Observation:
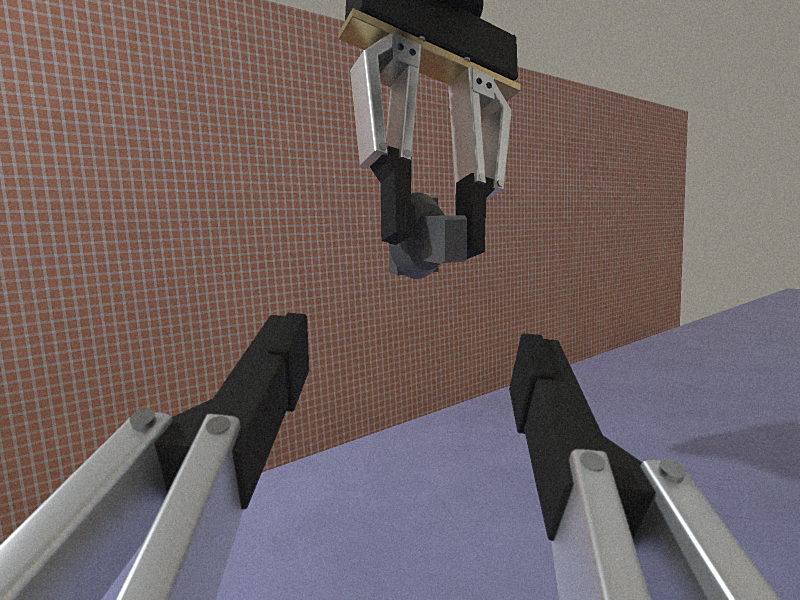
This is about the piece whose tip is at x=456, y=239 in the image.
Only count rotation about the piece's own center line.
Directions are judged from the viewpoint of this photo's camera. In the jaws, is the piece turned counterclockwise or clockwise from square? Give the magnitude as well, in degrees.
counterclockwise, 14°
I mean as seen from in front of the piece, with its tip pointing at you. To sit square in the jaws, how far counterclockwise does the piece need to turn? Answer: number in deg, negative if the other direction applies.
-14
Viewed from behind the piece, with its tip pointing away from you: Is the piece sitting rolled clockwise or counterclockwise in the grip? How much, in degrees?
clockwise, 14°
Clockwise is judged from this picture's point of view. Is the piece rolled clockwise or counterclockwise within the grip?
counterclockwise
